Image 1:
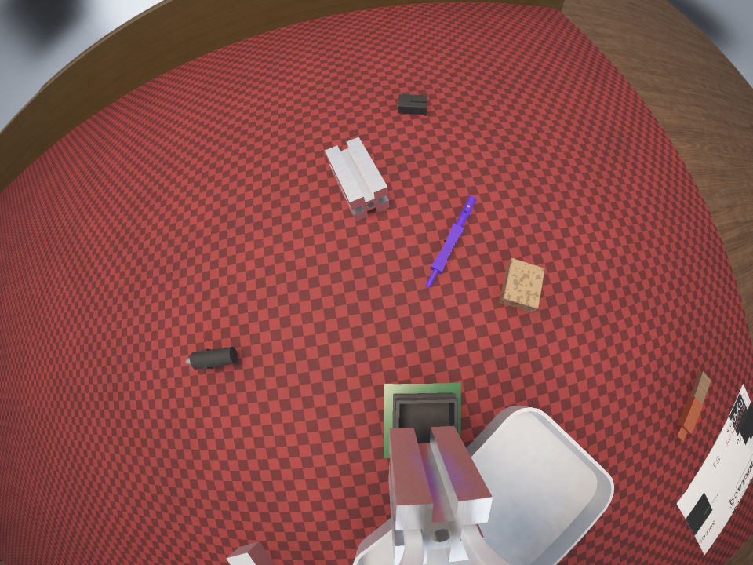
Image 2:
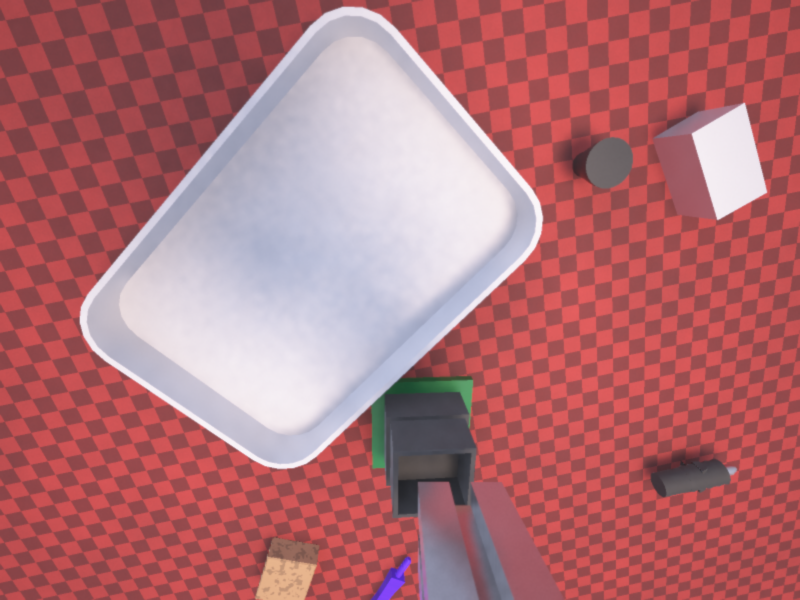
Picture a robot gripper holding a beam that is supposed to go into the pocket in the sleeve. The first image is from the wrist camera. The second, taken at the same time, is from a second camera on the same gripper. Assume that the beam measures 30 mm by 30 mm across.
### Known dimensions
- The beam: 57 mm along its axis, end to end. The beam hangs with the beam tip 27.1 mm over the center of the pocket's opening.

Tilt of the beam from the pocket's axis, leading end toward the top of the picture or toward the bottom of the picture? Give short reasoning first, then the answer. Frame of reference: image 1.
Leading end at (420,454)
50 mm back along its center line: (438,522)
If it were straight, that would be at (428,487)
The difference has a component of 38.5 px toward the bottom of the picture
At about 2.58 px/mm, that's 38.5 / 2.58 = 14.9 mm
Its tail end leans asin(14.9 / 50) = 17° that way, so its leading end points toward the top of the picture
So: up
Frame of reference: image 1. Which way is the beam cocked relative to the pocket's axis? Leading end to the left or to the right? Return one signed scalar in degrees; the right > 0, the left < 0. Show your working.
Leading end at (420,454)
50 mm back along its center line: (438,522)
If it were straight, that would be at (428,487)
The difference has a component of 11.7 px to the right
At about 2.99 px/mm, that's 11.7 / 2.99 = 3.9 mm
Its tail end leans asin(3.9 / 50) = 4° that way, so its leading end points to the left
So: -4
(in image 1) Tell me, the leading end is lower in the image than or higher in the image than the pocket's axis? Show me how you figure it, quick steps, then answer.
Leading end at (420,454), pocket at (426,430)
Gap along the axis ≈ 27.1 mm
Pushed straight in, it lands at (418,444)
Its miss has a component of 13.7 px toward the bottom of the picture
Scale that way ≈ 1.71 px/mm
Offset = 13.7 / 1.71 = 8.0 mm
So: lower
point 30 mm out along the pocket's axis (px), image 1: (431,439)
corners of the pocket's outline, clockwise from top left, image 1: (399,403), (454,402), (453,455), (398,456)
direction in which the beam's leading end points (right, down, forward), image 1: [0.00, 0.00, 1.00]
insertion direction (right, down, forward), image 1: [0.08, 0.30, 0.95]
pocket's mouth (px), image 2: (433,484)
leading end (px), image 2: (459,523)
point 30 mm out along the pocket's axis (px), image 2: (447,549)
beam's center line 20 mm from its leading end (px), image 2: (469,562)
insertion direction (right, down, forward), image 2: [-0.08, -0.30, 0.95]
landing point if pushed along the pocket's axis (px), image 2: (445,468)
